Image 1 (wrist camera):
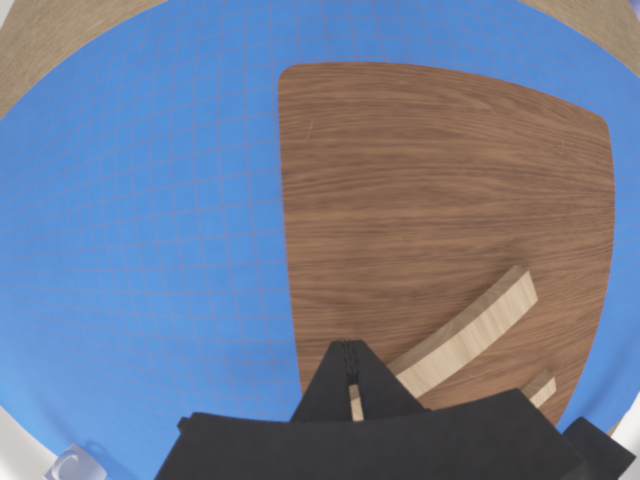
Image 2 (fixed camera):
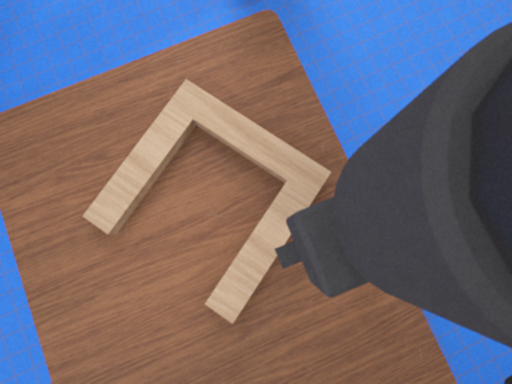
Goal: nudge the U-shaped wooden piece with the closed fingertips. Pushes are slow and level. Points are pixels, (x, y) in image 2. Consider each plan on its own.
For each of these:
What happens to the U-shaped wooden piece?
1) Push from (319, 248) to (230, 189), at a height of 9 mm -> It slides along with almost no turn.
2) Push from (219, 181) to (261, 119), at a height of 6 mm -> It slides along with almost no turn.
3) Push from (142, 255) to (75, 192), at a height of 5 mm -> It slides, and turns clockwise by about 20° (seen from above).
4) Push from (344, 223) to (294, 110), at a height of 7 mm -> It slides, and turns counterclockwise by about 25° (seen from above).
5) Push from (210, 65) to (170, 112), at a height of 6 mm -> It slides, and turns counterclockwise by about 15° (seen from above).
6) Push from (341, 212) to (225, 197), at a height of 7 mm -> It slides, and turns clockwise by about 10° (seen from above).
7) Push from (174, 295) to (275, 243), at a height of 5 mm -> It slides, and turns counterclockwise by about 20° (seen from above).
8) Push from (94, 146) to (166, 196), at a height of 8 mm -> It slides, and turns counterclockwise by about 10° (seen from above).
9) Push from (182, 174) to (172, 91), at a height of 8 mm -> It slides, and turns clockwise by about 20° (seen from above).
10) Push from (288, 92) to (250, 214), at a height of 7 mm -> It slides, and turns clockwise by about 30° (seen from above).
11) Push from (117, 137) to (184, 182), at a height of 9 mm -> It slides, and turns counterclockwise by about 5° (seen from above).
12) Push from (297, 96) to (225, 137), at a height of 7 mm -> It slides, and turns counterclockwise by about 10° (seen from above).
